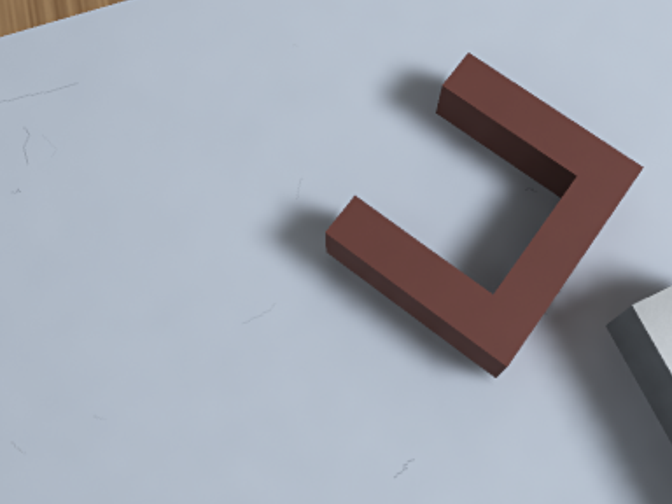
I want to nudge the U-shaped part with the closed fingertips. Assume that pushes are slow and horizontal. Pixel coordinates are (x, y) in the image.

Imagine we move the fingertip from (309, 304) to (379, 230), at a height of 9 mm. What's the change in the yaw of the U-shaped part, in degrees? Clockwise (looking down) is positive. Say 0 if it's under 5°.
6
